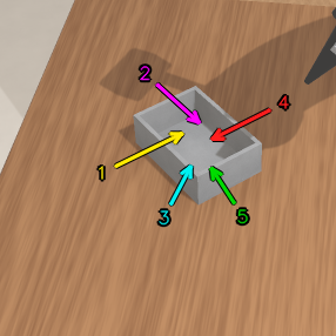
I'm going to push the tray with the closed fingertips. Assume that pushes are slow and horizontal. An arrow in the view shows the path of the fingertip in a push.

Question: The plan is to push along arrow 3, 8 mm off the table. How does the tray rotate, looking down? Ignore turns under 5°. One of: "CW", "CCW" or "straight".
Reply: CCW
